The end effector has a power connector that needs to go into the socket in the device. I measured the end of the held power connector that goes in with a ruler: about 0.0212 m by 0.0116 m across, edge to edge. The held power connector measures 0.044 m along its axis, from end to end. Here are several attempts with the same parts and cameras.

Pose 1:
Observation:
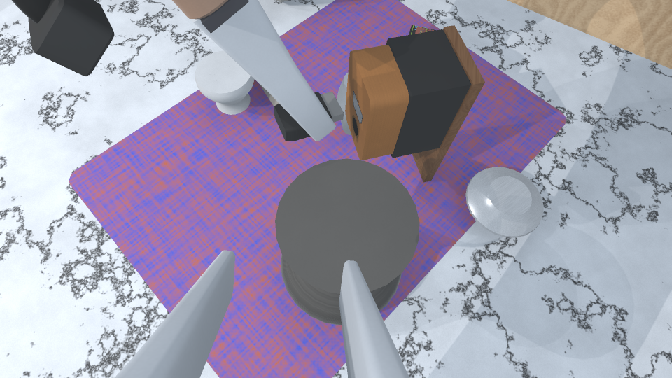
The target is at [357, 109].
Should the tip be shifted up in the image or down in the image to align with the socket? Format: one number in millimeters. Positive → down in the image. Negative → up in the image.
3.8

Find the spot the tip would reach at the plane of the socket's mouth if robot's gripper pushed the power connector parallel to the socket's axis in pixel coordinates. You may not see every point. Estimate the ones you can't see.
[356, 103]

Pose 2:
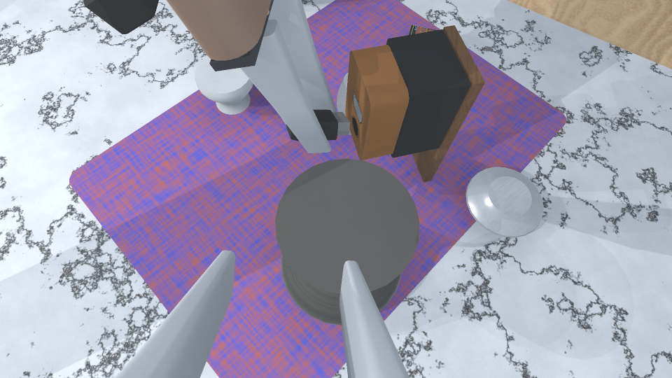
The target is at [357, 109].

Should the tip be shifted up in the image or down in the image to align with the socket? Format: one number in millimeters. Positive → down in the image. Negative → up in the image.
-9.2

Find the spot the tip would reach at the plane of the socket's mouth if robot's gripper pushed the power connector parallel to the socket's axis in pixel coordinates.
[355, 122]

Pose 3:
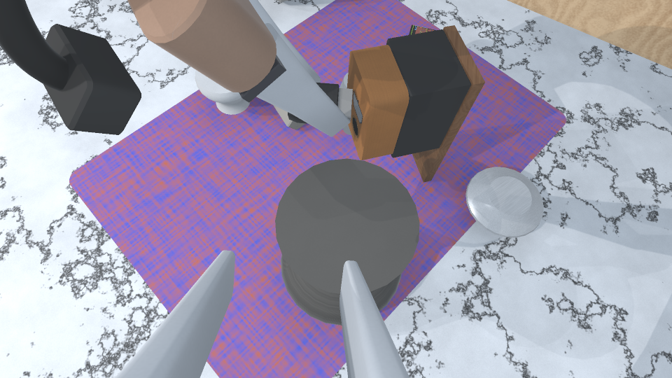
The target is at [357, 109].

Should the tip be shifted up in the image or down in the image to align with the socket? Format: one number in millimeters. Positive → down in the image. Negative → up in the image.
2.7

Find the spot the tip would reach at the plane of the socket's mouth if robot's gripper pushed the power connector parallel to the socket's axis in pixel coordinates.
[358, 105]

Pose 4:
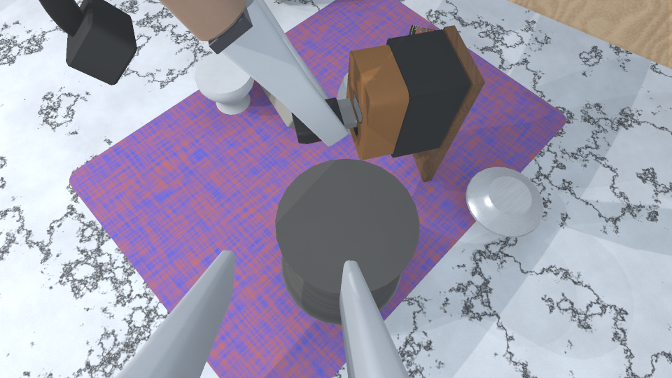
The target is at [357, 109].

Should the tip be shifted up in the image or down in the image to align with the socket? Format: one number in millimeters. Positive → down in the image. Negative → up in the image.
-2.9

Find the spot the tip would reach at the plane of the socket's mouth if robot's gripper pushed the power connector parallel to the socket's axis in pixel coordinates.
[356, 113]
